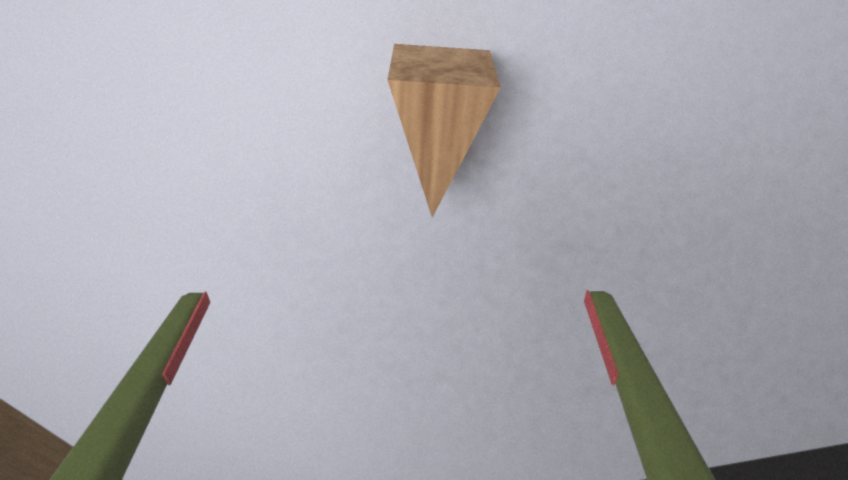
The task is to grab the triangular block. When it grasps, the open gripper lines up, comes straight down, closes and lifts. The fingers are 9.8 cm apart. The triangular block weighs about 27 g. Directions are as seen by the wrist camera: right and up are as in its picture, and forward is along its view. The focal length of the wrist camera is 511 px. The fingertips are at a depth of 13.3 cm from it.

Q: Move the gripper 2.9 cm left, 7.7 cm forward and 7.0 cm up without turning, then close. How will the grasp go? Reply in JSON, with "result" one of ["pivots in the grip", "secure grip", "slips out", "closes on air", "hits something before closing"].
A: {"result": "hits something before closing"}

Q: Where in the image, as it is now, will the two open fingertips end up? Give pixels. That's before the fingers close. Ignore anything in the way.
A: (217, 106) and (454, 104)

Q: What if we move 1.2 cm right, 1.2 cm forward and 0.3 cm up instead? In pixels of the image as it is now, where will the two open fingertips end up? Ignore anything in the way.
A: (268, 280) and (613, 279)

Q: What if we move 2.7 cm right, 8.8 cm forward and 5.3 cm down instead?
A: (357, 396) and (584, 396)
